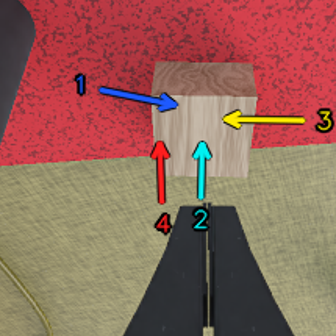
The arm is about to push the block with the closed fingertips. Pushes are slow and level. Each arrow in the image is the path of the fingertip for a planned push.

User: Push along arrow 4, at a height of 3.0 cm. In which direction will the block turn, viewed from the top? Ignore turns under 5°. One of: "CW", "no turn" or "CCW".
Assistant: CW

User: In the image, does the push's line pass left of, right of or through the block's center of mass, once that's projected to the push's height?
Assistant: Left of it

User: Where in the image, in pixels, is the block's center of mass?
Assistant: [202, 120]

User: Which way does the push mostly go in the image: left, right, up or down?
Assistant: up
